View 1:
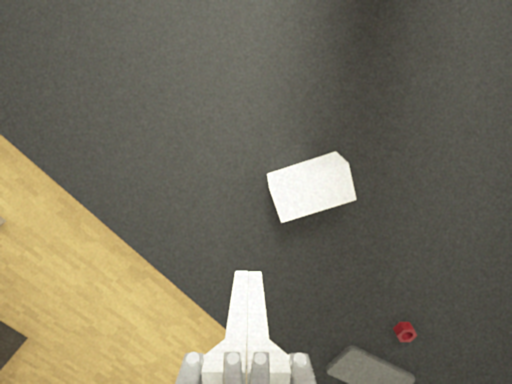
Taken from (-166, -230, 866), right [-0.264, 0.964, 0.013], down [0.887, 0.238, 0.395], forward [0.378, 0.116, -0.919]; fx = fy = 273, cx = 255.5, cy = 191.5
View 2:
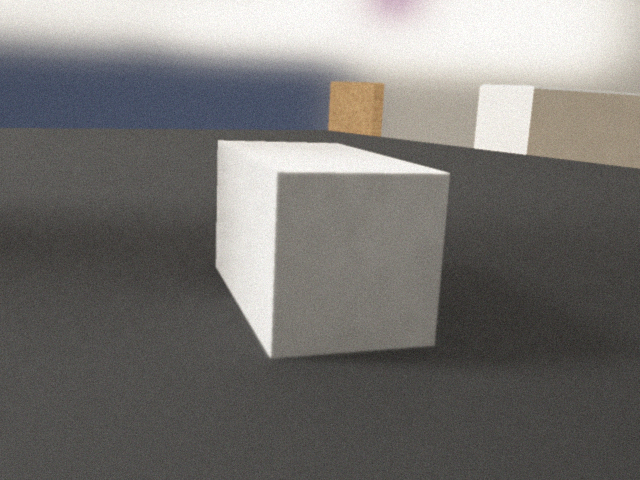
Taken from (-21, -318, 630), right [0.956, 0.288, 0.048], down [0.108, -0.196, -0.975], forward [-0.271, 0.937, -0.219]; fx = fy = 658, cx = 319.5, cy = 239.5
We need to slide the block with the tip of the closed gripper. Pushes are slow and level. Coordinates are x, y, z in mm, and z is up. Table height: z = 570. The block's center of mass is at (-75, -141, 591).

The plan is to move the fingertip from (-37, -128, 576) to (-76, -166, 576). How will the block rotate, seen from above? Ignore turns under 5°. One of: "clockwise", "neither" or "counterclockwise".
clockwise
